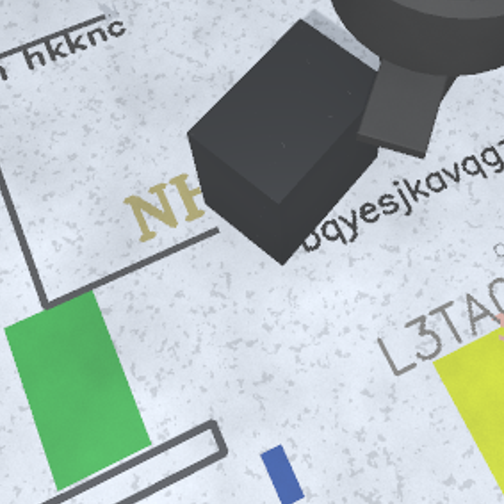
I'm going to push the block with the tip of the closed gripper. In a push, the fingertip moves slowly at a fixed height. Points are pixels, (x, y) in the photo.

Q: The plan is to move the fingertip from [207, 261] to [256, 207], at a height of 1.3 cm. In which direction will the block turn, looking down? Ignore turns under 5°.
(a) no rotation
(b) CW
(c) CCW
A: a
